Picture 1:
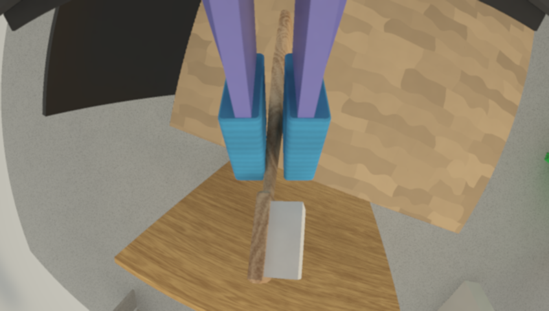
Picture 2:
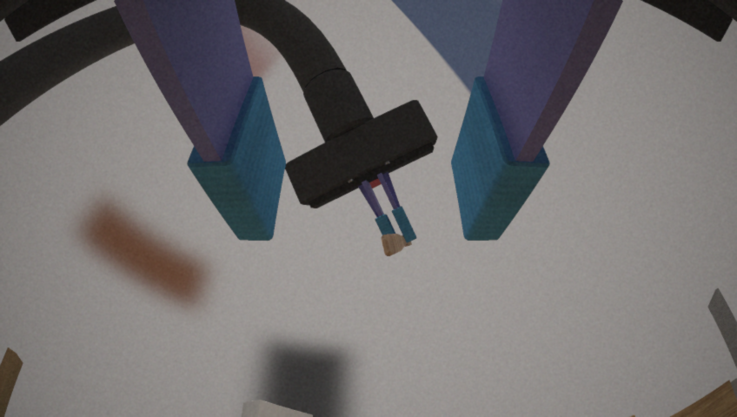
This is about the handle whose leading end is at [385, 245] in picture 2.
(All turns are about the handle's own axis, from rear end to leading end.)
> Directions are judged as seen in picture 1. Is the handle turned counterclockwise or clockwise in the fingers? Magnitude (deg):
counterclockwise, 11.3°
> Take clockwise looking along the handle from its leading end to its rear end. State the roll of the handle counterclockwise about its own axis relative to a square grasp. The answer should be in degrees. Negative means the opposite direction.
-11.3
